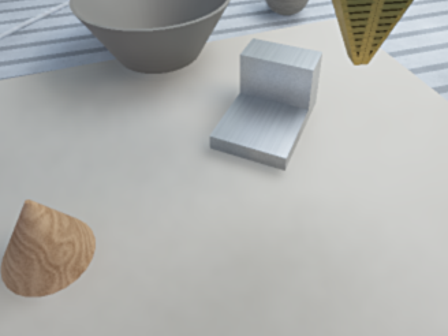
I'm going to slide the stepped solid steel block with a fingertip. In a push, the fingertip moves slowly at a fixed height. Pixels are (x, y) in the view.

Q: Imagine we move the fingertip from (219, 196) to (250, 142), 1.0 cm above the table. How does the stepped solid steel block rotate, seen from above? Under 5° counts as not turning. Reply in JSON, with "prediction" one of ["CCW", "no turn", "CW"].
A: {"prediction": "no turn"}

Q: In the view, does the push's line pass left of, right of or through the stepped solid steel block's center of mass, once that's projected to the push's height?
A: Through it

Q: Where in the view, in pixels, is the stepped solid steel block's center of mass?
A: (273, 95)

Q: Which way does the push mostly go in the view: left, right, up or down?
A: up
